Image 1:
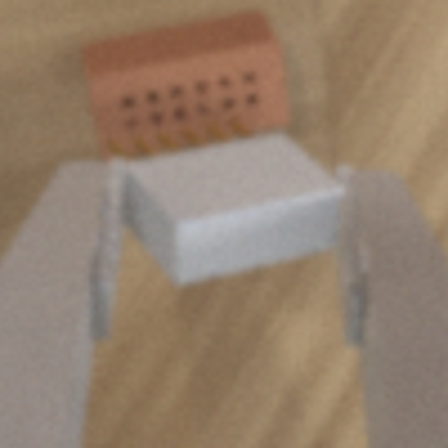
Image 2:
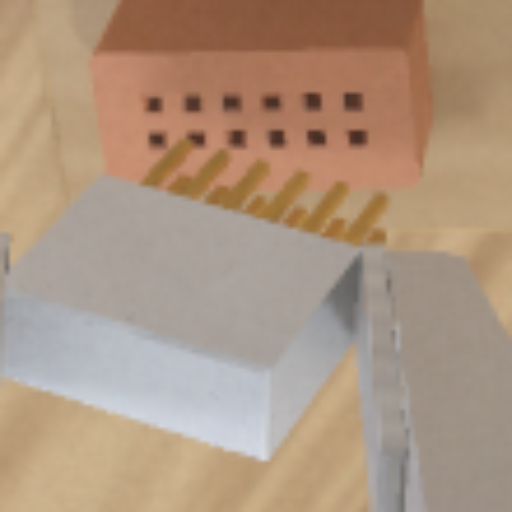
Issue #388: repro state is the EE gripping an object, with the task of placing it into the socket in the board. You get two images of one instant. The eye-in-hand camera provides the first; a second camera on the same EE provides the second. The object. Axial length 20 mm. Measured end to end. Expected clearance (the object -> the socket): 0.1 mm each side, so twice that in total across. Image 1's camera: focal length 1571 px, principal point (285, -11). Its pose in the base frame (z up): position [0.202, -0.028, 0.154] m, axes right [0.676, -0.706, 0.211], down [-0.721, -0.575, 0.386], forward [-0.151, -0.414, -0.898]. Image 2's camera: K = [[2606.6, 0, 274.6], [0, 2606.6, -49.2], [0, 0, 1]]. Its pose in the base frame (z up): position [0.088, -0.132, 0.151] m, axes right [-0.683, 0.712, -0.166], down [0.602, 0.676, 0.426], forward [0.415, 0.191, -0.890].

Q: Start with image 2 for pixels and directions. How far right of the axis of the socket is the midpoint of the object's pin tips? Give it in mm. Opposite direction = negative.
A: 3.0

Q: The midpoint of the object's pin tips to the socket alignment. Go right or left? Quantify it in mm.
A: Left, 3.0 mm

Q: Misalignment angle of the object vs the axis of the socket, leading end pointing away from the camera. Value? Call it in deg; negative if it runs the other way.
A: -5.8

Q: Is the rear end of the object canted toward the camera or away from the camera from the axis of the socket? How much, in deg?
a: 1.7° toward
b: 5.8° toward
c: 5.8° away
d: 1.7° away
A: c

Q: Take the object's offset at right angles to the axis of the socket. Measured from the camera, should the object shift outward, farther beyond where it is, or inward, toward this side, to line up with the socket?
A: Outward

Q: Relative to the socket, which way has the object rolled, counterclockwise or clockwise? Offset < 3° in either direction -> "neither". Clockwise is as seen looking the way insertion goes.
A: Clockwise

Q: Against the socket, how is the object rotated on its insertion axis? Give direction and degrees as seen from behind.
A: Clockwise 9.0°

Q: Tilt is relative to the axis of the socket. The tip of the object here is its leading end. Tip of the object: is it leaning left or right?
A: Right.

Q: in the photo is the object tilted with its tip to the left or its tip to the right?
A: right

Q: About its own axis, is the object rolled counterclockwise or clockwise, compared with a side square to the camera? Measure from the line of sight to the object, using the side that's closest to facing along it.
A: Counterclockwise
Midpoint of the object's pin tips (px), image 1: (172, 144)
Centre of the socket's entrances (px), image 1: (191, 101)
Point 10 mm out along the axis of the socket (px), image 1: (207, 147)
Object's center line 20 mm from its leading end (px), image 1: (262, 237)
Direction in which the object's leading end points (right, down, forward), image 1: [-0.45, -0.33, 0.83]
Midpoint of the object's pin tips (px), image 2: (282, 189)
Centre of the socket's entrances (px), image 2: (253, 121)
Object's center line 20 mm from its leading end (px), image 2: (127, 375)
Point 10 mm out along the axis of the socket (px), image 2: (224, 204)
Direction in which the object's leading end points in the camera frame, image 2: [0.41, -0.42, 0.81]
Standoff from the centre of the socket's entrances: 8.2 mm
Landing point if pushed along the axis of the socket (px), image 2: (304, 122)
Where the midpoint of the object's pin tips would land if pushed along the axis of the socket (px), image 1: (160, 106)

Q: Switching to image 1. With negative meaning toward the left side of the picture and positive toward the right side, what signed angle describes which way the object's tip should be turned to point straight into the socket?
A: +14.8°
